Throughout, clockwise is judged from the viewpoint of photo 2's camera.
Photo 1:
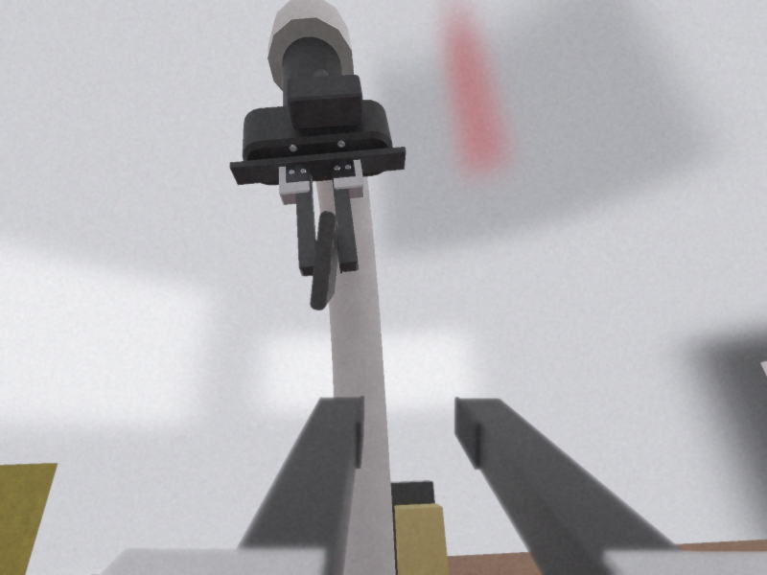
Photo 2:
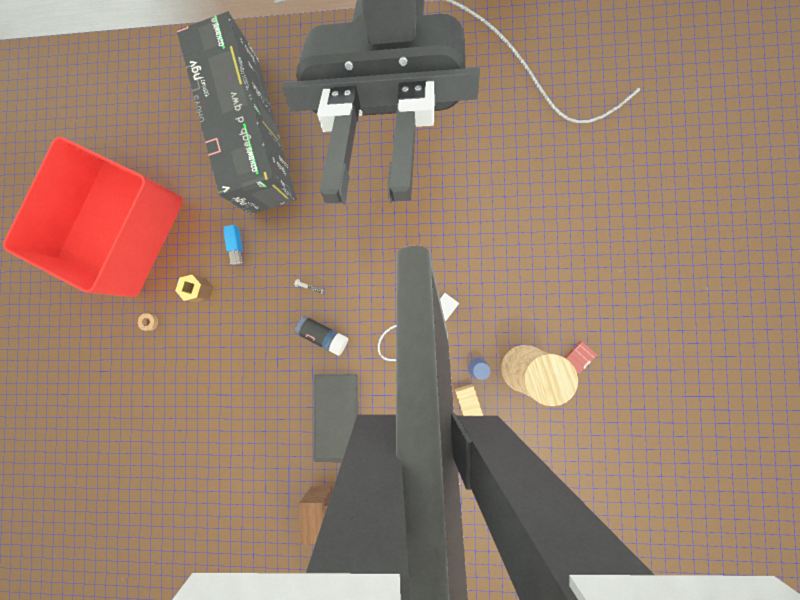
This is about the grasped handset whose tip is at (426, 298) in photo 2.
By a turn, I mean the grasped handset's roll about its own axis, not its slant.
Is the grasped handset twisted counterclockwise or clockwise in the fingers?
counterclockwise

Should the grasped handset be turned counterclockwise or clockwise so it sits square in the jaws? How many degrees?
13 deg clockwise
